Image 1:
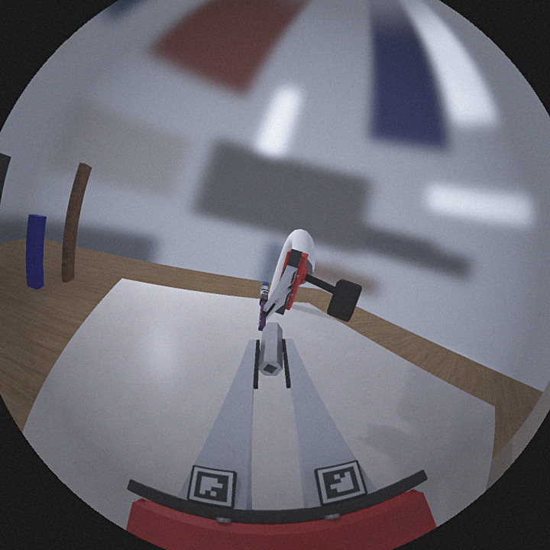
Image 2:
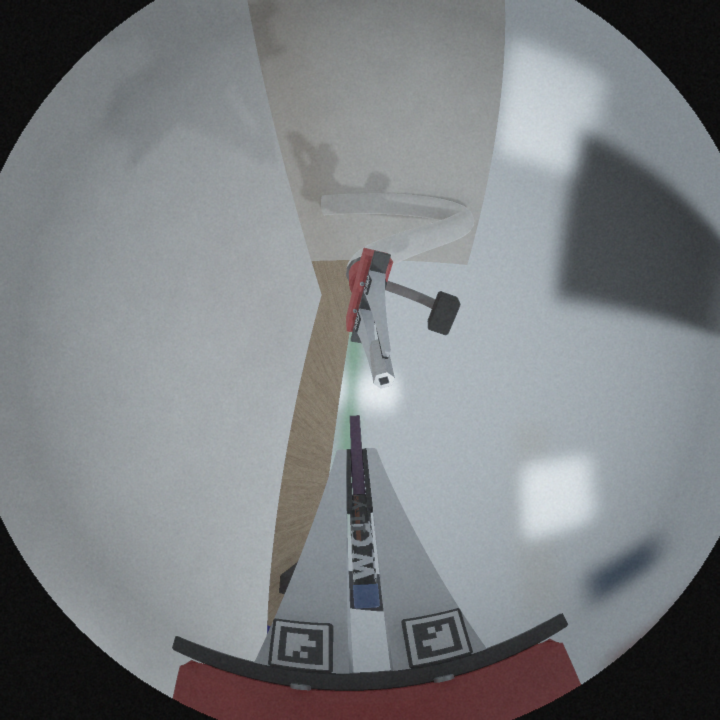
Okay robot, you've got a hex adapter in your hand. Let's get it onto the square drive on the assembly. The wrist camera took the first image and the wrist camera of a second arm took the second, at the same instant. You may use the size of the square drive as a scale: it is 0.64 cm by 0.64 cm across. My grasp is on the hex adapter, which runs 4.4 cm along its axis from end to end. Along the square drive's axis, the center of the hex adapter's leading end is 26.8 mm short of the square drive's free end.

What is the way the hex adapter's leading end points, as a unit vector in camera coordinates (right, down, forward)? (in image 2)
[0.04, 0.53, -0.85]
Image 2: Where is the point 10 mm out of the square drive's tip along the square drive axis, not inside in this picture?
(354, 406)
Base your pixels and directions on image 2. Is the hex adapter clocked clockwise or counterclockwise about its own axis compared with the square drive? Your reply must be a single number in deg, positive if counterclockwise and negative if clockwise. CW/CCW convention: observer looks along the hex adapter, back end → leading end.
-17
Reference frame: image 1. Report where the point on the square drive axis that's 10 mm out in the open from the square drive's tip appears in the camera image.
(261, 334)
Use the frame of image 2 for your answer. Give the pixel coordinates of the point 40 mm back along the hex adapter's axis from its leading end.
(378, 349)
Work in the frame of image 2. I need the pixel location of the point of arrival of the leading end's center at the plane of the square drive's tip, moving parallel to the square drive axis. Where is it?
(389, 410)
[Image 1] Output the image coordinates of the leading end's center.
(272, 329)
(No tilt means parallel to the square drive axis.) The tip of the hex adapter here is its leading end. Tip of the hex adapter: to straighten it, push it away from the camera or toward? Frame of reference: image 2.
Away
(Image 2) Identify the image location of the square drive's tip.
(354, 418)
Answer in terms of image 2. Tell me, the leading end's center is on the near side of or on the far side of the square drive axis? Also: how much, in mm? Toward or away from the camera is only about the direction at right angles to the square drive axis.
near side, 3.9 mm
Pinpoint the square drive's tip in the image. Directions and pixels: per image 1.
(261, 328)
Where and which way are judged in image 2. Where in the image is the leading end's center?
(383, 380)
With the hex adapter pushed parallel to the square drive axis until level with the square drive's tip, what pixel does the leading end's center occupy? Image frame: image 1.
(272, 311)
